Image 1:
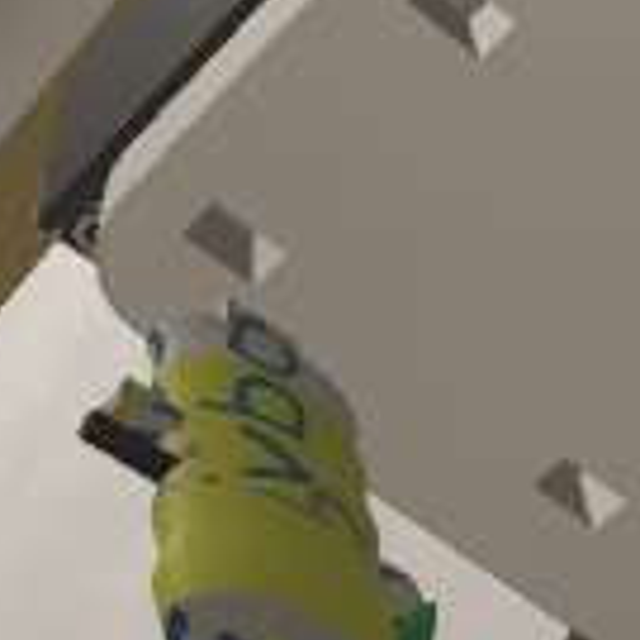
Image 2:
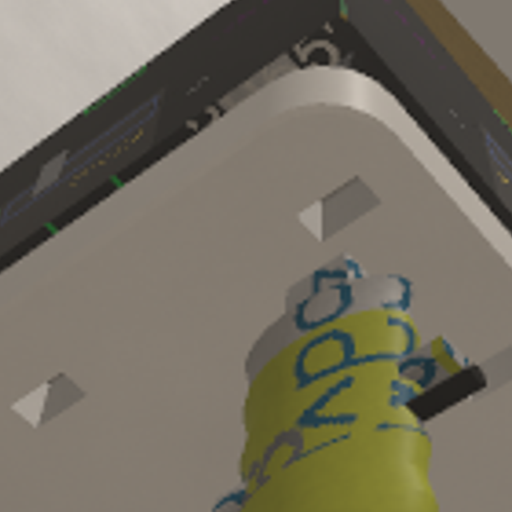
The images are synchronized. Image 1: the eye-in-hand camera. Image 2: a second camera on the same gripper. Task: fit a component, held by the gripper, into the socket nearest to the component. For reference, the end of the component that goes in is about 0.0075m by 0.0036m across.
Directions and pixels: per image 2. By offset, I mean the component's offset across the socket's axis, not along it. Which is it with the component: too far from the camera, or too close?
Too far from the camera, 1 mm.
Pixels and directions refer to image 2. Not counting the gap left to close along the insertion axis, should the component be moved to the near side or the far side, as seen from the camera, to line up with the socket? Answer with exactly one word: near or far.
near
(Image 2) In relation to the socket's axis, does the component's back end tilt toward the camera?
no
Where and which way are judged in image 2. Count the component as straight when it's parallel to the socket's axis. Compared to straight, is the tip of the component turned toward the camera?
Yes
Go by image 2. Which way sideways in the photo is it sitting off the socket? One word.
left
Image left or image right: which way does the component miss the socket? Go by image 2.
Image left
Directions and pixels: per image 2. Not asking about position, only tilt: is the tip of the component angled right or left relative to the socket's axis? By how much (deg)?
left, 0.9°
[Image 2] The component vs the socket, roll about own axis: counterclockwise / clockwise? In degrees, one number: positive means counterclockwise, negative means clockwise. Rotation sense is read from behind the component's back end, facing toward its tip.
1.1
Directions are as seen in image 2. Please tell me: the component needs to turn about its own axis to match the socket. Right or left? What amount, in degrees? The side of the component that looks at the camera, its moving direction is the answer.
right, 1.1°
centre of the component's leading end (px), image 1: (248, 333)
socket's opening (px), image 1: (233, 244)
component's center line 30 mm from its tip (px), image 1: (279, 602)
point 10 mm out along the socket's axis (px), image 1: (232, 312)
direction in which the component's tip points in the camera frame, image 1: [-0.13, -0.39, 0.91]
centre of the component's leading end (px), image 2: (327, 279)
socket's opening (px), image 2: (339, 209)
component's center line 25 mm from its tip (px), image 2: (331, 474)
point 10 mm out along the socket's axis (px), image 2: (339, 263)
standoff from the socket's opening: 0.011 m
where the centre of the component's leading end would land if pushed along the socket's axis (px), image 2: (327, 217)
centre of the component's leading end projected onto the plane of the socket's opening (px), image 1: (248, 254)
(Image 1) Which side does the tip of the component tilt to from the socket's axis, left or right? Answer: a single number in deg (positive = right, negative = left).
-3.8
